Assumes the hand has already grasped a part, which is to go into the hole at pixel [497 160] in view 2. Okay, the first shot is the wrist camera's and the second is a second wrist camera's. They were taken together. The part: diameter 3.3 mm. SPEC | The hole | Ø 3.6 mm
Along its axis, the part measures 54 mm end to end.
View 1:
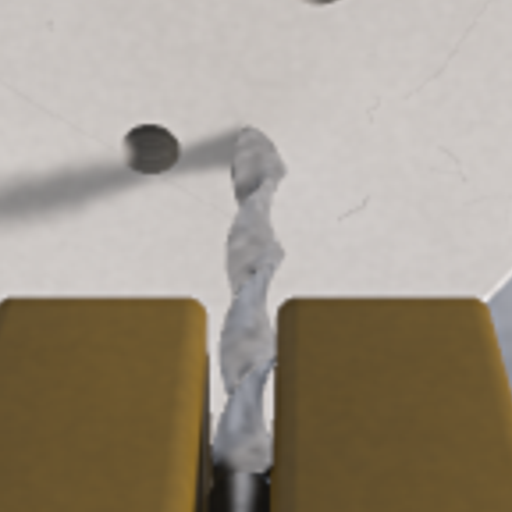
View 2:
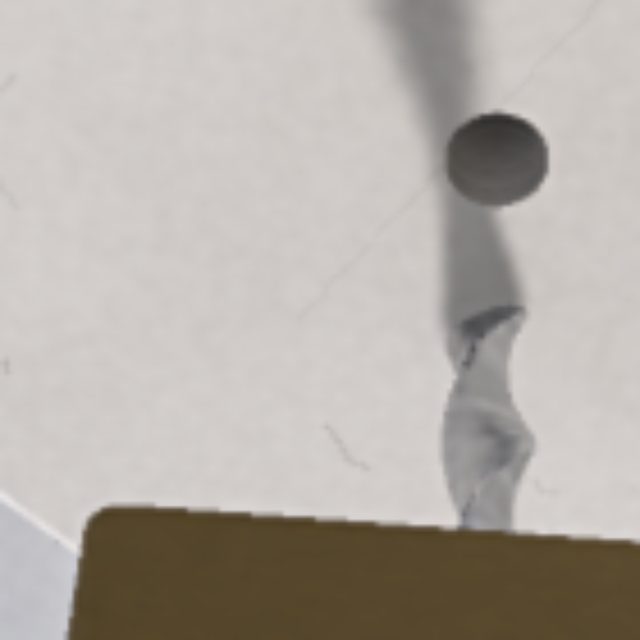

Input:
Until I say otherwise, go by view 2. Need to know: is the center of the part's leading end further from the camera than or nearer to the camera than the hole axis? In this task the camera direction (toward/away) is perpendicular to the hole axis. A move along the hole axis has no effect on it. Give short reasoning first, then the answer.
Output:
View 2: leading end at (486, 330), hole at (497, 160)
View 1: leading end at (261, 146), hole at (150, 149)
Let g be the gap along the axis, d the offset away from view 2's camera, and s the offset to the right in view 2
s ≈ -0.6 mm
In view 2 it looks 5.8 mm out along the axis: 0.5 g + 0.87 d + 0.01 s = 5.8
In view 1 it looks -1.0 mm out along the axis: 0.55 g - 0.23 d - 0.8 s = -1.0
Solving: g = 0.1 mm, d = 6.6 mm
Final answer: further

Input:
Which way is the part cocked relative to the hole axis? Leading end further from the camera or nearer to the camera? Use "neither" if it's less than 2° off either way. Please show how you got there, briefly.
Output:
Leading end at (486, 330)
10 mm back along its center line: (491, 498)
If it were straight, that would be at (491, 498)
The difference has a component of 0.0 px further from the camera
At about 24.81 px/mm, that's 0.0 / 24.81 = 0.0 mm
Its rear end leans asin(0.0 / 10) = 0° that way
Final answer: neither

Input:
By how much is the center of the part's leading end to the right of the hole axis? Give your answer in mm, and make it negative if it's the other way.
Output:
-0.6

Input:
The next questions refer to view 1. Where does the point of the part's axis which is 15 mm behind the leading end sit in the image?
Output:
(253, 301)

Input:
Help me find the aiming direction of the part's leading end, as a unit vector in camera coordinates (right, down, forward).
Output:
[0.00, -0.45, 0.90]

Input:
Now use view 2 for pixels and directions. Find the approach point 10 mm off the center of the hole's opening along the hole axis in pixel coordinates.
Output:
(503, 323)

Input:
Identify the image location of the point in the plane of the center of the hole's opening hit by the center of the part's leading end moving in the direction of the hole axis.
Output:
(486, 327)

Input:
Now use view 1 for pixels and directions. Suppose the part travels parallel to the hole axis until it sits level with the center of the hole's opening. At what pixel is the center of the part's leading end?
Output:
(261, 145)
